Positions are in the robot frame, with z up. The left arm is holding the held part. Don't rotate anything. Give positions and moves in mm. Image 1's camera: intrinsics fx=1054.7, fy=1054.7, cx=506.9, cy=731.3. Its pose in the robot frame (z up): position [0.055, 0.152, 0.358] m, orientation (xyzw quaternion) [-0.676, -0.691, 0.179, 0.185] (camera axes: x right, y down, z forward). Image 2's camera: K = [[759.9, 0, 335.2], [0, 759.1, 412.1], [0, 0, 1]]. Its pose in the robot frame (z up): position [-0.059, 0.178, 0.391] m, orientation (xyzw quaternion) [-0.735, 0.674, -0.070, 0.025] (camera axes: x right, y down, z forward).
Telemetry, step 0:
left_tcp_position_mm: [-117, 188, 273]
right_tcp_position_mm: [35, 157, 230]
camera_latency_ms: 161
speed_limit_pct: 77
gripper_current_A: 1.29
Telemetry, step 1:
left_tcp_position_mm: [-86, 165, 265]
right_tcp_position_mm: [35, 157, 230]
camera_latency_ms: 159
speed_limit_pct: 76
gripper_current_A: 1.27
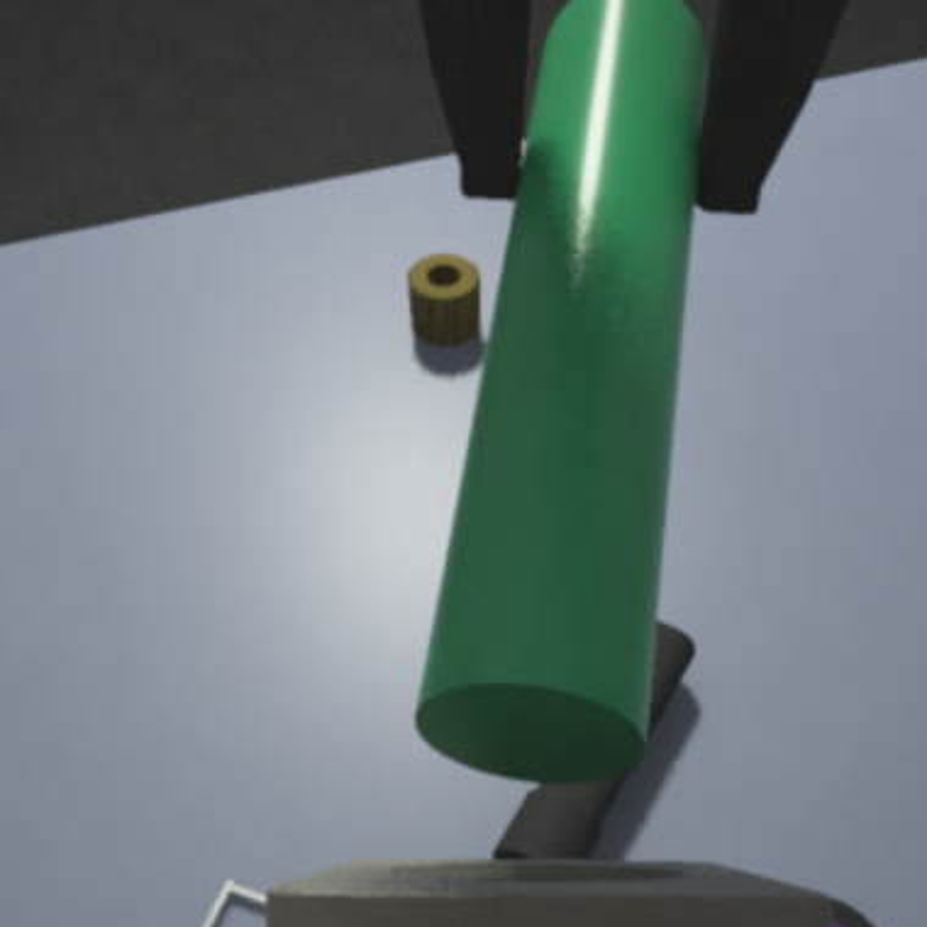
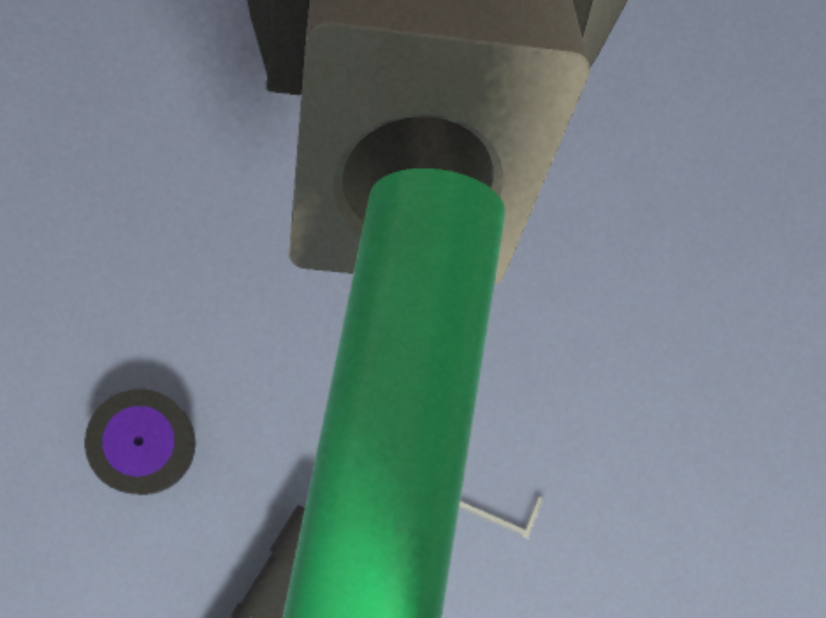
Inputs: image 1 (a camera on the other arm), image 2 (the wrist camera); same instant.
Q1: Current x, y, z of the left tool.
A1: [-86, 165, 265]
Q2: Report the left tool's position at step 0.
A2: [-117, 188, 273]
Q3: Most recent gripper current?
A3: 1.27 A
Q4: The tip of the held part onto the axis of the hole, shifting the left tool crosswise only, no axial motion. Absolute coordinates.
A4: [-90, 167, 258]
